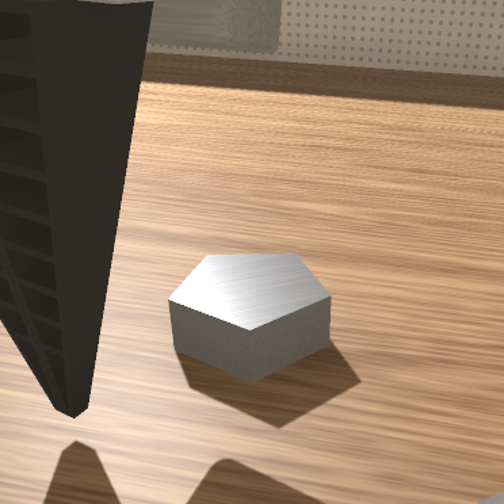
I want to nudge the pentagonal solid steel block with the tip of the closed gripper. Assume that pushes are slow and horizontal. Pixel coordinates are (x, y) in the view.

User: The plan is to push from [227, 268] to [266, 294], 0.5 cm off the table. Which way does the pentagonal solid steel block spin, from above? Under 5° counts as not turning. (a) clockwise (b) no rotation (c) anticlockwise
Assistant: a
